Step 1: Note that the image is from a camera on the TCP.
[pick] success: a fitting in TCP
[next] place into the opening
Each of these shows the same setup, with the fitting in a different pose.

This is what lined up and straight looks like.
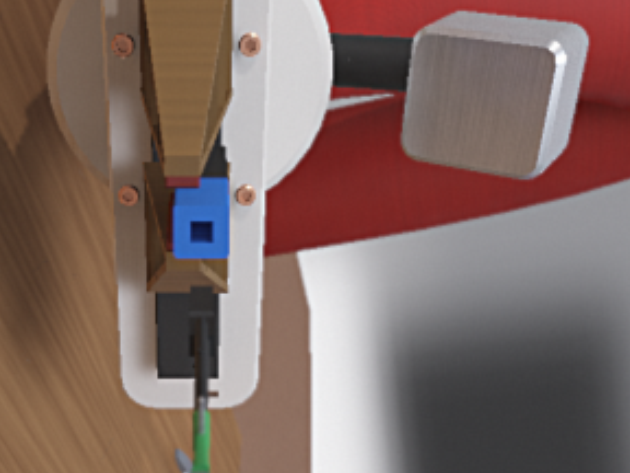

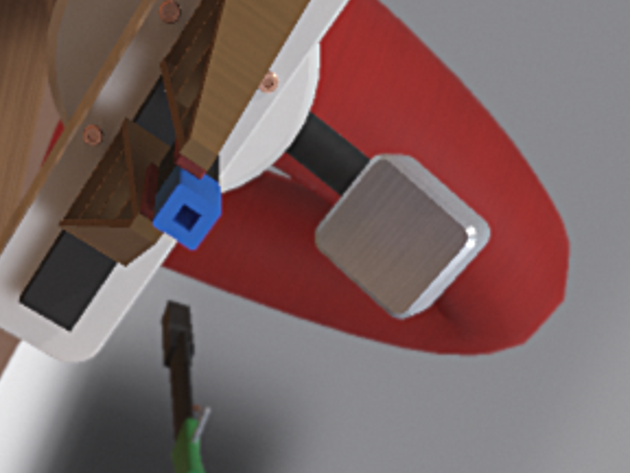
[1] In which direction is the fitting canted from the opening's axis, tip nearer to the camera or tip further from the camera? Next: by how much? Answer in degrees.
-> Further, 2°

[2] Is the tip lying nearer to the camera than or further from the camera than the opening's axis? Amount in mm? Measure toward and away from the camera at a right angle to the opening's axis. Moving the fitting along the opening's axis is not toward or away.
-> Nearer, 0.1 mm
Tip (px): (175, 312)
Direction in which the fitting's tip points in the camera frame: [-0.04, -0.52, 0.85]
